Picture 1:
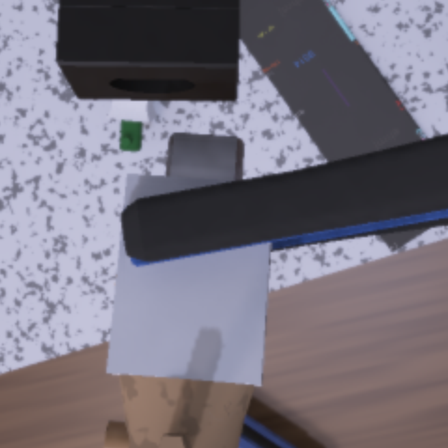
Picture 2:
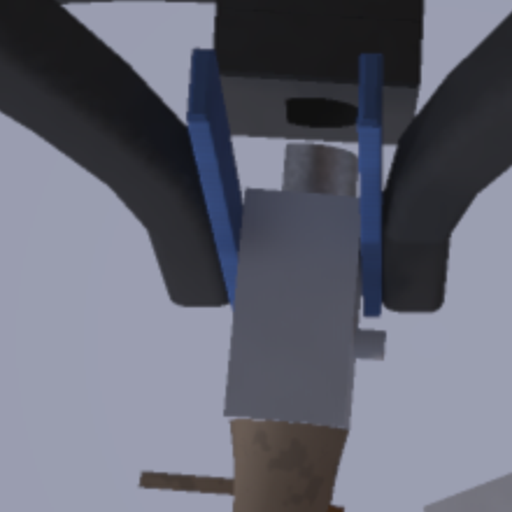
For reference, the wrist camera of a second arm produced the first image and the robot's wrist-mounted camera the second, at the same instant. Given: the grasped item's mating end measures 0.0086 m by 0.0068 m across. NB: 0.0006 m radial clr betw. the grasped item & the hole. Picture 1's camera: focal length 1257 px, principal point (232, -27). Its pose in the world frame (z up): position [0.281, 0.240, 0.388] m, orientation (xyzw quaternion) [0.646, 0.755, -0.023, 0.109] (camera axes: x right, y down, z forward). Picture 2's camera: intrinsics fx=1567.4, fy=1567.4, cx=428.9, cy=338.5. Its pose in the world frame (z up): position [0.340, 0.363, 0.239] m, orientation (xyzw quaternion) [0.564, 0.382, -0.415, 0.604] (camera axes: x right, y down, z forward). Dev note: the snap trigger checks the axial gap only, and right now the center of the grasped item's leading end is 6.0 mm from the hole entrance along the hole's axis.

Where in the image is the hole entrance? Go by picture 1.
(152, 84)
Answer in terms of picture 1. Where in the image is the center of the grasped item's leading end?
(207, 138)
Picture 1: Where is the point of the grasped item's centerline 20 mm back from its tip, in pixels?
(191, 322)
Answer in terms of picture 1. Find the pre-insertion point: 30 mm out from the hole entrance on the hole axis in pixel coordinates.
(143, 360)
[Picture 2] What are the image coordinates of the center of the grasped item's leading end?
(314, 153)
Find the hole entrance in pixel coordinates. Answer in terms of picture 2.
(316, 113)
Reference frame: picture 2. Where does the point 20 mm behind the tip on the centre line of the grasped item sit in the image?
(295, 363)
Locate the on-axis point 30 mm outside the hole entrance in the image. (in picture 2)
(299, 413)
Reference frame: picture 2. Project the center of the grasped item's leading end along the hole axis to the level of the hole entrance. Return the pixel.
(318, 92)
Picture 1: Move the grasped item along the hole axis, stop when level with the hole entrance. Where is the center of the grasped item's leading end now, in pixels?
(208, 85)
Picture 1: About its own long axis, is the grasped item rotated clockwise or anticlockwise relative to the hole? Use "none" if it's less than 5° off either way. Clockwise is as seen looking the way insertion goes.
none
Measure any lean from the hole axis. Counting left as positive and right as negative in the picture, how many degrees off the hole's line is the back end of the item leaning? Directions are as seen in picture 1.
3.7°
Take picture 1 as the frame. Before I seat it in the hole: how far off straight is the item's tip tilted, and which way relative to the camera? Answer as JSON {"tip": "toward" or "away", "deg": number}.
{"tip": "away", "deg": 1.8}
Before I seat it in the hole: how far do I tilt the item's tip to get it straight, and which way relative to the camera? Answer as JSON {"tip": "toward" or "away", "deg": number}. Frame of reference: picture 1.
{"tip": "toward", "deg": 1.8}
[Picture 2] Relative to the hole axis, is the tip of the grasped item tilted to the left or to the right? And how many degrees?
1.8° right
